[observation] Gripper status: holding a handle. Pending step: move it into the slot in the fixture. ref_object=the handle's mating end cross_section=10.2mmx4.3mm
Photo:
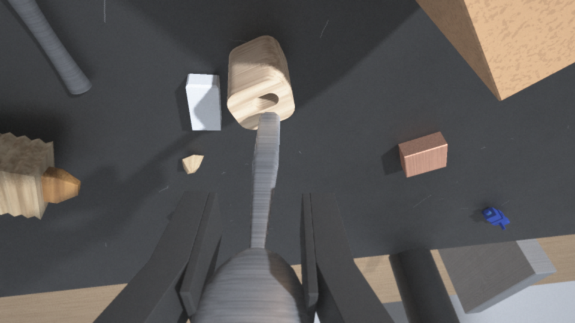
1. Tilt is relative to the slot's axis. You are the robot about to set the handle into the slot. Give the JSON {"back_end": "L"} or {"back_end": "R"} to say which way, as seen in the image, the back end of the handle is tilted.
{"back_end": "L"}
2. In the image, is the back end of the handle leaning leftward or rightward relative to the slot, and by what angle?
Leftward, 5.3°
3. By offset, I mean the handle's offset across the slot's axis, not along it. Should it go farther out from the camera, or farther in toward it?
Farther in toward the camera, 4.3 mm.
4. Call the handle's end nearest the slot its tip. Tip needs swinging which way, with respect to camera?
Toward the camera.
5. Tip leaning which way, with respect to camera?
Away from the camera.
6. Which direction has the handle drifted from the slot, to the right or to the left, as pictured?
It has drifted to the right.
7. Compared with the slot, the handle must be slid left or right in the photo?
Left
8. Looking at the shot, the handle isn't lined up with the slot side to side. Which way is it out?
Right
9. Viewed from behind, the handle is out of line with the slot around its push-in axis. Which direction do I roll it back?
Counterclockwise
